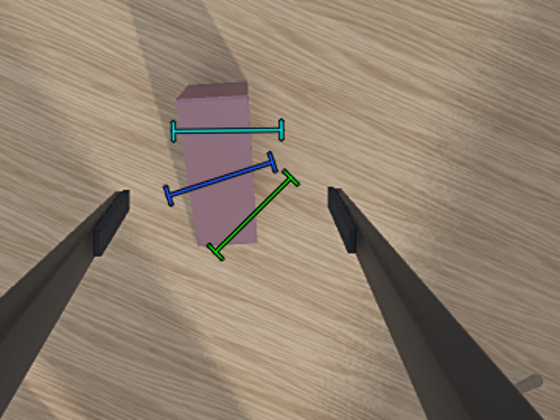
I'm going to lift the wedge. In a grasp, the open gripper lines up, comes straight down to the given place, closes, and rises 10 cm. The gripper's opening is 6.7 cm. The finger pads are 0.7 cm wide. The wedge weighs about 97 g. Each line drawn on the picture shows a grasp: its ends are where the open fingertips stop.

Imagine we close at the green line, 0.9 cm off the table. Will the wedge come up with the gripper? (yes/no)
no
